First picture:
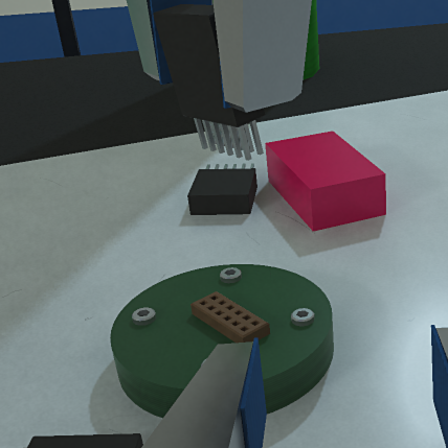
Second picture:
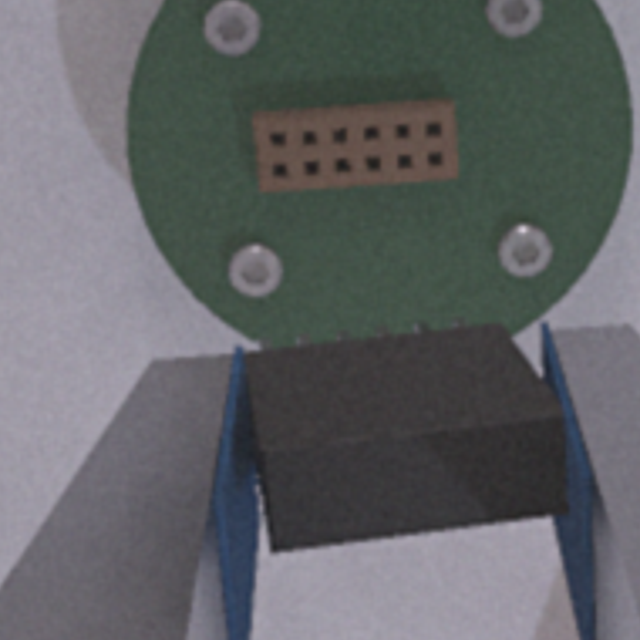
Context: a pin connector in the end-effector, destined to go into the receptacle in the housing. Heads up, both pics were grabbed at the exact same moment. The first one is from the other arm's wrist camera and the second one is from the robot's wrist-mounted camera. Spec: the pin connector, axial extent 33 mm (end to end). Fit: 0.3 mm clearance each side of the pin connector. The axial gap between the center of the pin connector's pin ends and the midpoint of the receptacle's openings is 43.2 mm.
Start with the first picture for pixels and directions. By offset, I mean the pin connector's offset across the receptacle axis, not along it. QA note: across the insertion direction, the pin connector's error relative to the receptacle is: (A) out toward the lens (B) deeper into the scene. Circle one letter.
B

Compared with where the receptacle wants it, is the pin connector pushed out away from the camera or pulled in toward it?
Pushed out

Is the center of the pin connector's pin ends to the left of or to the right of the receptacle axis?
right

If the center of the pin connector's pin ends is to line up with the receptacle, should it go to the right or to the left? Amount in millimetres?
left, 5.7 mm

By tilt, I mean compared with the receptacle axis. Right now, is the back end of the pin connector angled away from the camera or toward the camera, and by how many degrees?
Away from the camera, 3 degrees

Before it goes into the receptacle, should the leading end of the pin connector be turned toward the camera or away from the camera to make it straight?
away

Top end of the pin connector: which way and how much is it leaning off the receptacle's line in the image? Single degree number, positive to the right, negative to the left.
-8°
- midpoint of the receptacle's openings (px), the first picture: (229, 312)
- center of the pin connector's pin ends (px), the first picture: (232, 150)
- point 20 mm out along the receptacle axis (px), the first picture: (220, 245)
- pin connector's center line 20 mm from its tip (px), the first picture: (210, 68)
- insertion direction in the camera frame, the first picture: [0.01, 0.85, 0.52]
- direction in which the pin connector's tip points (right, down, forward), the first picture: [0.15, 0.85, 0.50]
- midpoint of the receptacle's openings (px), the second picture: (356, 150)
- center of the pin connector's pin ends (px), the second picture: (364, 351)
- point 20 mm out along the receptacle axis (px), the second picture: (358, 203)
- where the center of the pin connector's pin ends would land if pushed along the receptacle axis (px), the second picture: (359, 207)
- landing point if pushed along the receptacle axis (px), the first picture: (249, 302)

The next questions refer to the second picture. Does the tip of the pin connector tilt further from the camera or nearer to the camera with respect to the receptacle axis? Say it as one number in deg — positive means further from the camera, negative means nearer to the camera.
5

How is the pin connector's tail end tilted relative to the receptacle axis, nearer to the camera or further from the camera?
nearer
